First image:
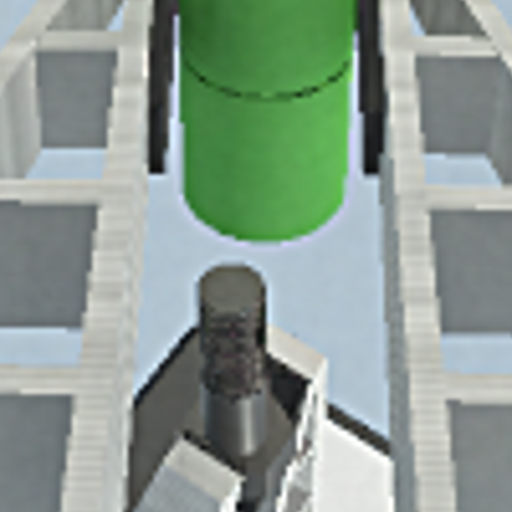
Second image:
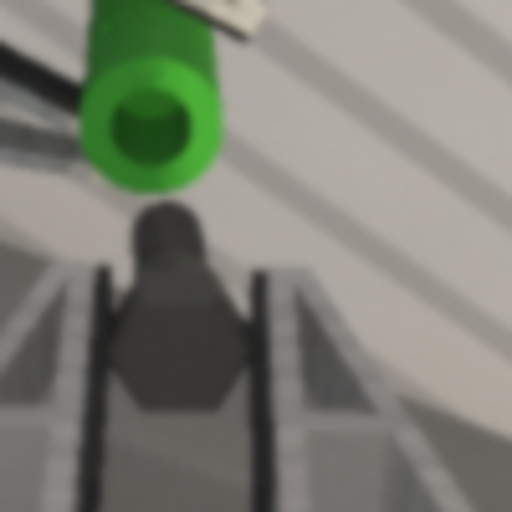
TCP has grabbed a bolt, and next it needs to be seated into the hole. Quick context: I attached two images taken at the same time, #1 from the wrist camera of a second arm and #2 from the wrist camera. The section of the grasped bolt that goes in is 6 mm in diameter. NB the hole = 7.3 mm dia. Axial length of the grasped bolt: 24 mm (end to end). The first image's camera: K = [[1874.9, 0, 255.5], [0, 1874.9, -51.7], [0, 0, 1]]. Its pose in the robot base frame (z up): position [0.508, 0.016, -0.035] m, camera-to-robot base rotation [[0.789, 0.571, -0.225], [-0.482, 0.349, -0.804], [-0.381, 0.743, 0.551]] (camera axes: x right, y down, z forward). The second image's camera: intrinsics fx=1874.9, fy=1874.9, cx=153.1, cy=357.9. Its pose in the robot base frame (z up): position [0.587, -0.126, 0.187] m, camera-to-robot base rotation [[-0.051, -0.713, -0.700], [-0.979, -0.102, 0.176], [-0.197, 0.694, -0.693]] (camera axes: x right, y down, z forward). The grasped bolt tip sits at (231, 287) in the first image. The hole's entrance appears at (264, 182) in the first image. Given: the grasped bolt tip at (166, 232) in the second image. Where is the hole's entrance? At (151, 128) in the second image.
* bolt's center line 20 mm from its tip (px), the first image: (236, 435)
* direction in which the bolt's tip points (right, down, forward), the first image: [-0.02, -0.78, -0.62]
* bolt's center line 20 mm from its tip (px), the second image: (177, 335)
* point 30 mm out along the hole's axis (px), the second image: (153, 264)
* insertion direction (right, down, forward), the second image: [-0.01, -0.44, 0.90]
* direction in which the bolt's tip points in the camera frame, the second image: [-0.03, -0.43, 0.90]
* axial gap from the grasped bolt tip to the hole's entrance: 15.0 mm
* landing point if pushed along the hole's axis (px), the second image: (164, 167)
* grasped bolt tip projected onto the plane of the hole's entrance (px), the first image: (231, 156)

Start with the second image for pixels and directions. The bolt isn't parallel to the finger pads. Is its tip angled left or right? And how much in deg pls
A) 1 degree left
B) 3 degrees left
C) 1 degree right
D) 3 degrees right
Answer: B

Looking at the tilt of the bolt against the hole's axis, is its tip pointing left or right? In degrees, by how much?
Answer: left, 2 degrees

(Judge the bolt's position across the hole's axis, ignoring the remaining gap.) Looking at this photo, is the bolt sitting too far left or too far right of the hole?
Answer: It's sitting too far right.

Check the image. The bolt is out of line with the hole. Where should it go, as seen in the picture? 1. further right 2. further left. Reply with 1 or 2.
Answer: 2

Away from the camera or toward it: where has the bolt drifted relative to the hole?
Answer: Away from it

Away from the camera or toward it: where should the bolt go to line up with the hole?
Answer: Toward it
